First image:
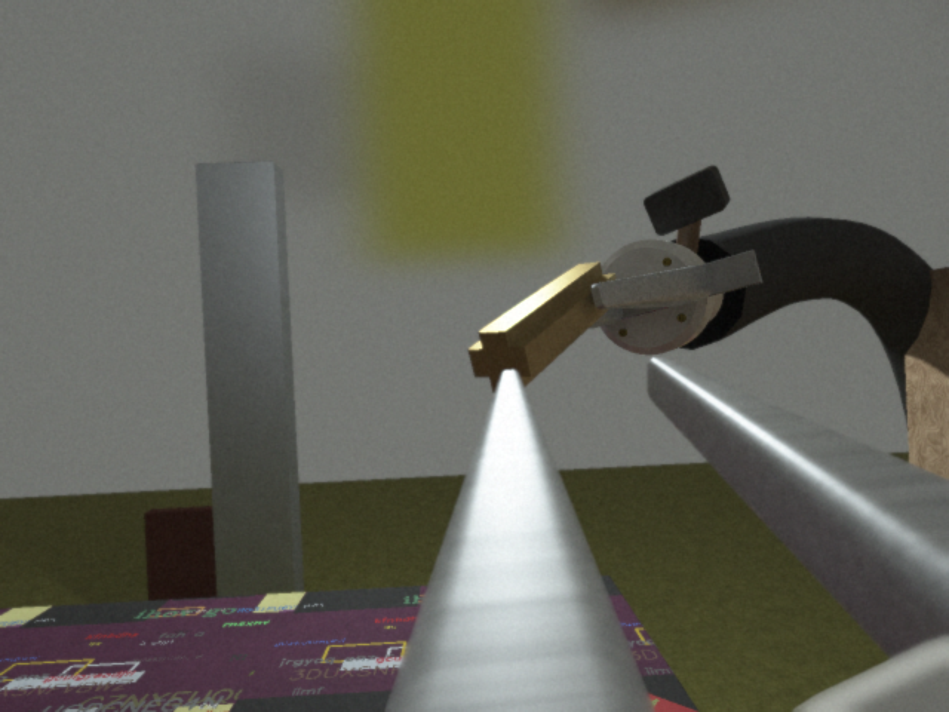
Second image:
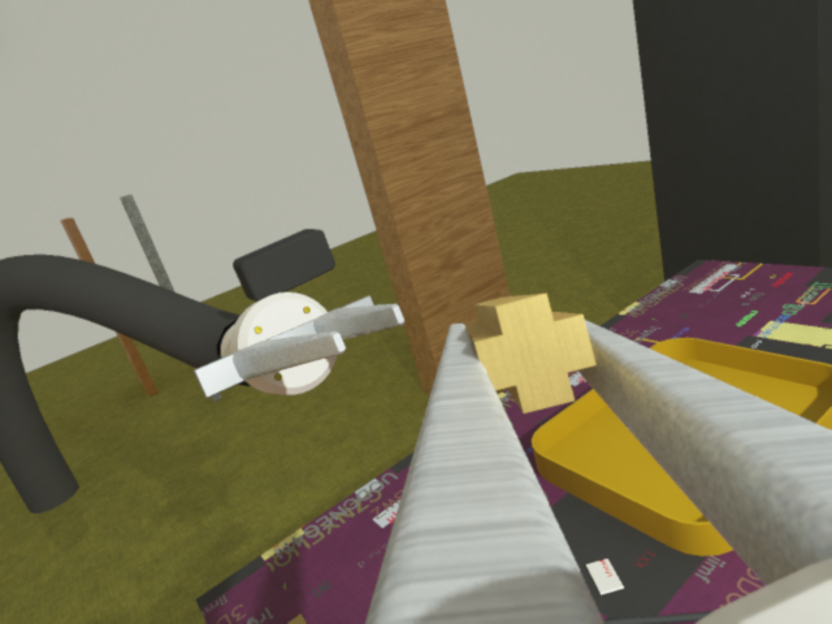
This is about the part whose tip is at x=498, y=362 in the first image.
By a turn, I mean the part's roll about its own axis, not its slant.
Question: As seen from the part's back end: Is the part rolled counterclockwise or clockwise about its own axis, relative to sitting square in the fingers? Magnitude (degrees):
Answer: counterclockwise, 10°

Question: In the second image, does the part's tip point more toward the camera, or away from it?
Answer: away

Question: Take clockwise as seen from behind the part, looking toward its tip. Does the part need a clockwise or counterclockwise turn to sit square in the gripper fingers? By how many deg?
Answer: clockwise, 10°

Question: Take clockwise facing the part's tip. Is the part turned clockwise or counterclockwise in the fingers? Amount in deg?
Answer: clockwise, 10°

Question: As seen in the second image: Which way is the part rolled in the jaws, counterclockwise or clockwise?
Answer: counterclockwise
